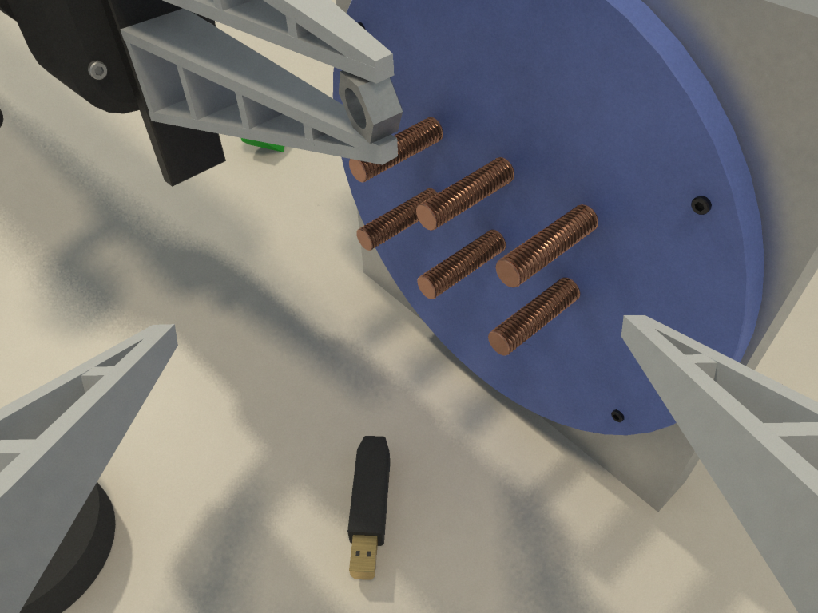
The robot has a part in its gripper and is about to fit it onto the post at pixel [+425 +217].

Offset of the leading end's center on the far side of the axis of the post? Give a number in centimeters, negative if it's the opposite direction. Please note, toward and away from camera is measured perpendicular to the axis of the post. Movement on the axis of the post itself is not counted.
-3.28
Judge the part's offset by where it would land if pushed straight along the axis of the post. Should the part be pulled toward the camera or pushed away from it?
pushed
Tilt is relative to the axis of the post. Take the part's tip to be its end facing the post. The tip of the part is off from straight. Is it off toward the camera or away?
toward
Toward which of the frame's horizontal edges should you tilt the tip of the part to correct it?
Toward the top edge
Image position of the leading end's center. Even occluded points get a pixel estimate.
(385, 95)
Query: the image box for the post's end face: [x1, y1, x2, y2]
[415, 204, 435, 230]
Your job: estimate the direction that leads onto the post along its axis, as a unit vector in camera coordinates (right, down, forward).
[0.74, -0.51, 0.44]
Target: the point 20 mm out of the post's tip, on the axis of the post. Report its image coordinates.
(366, 253)
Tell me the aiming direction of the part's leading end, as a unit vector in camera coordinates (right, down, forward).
[0.85, -0.47, 0.25]
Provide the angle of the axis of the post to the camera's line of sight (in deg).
59
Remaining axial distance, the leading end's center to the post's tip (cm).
1.51 cm
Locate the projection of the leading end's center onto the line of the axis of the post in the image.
(381, 244)
